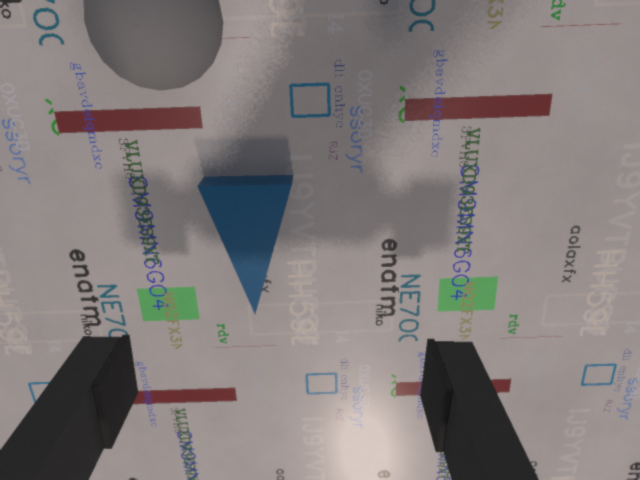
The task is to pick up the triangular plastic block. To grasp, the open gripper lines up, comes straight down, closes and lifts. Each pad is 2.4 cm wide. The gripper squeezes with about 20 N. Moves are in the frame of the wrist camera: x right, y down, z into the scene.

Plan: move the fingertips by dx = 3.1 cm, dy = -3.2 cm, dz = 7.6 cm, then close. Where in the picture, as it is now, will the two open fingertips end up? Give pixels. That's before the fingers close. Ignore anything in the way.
(257, 257) and (455, 260)

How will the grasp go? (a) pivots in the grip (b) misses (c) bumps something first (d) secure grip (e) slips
c
